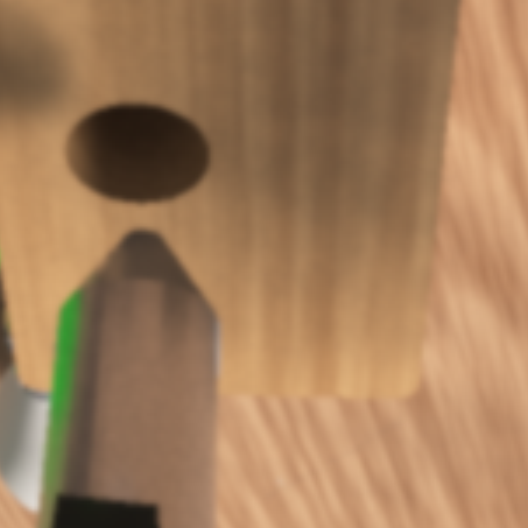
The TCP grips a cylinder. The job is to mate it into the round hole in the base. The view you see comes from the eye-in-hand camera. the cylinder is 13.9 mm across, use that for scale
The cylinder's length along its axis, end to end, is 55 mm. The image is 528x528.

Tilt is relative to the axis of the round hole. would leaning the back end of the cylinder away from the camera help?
no
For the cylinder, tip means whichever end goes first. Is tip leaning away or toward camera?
toward
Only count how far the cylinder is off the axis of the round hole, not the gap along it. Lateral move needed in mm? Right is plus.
-1.1 mm
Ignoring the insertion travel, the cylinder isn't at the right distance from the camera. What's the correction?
Move it farther from the camera.
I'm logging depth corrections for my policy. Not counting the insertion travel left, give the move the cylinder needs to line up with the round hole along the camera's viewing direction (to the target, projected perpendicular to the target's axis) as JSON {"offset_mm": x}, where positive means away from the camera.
{"offset_mm": 3.1}
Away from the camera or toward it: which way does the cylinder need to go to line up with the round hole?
away
